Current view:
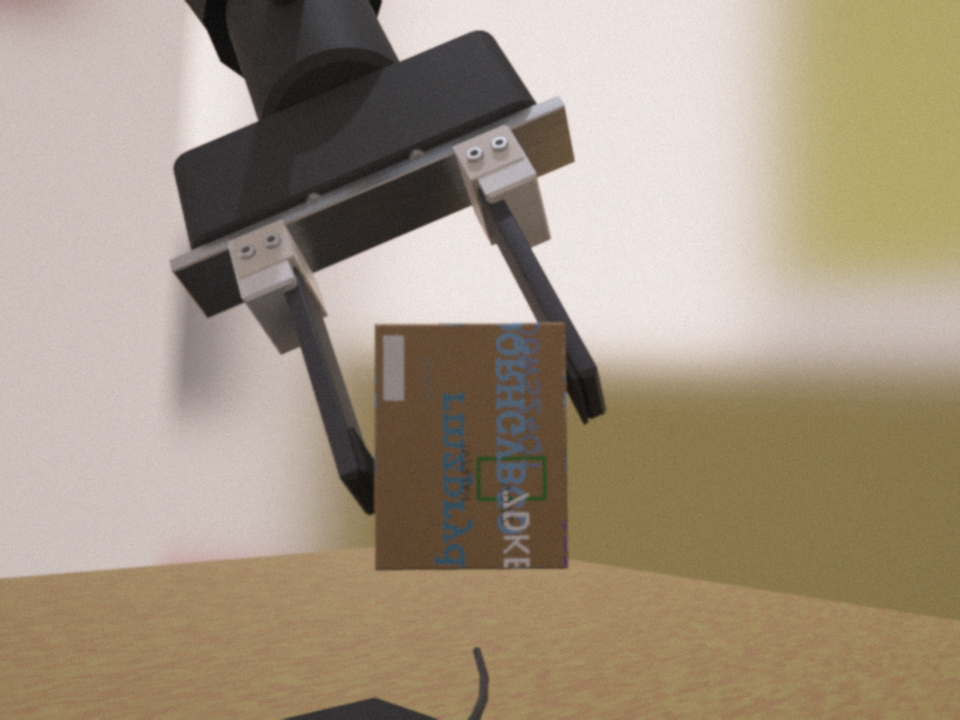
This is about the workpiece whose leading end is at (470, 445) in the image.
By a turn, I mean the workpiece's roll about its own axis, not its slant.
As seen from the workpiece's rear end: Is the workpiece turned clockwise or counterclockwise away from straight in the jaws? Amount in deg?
Counterclockwise, 23 degrees
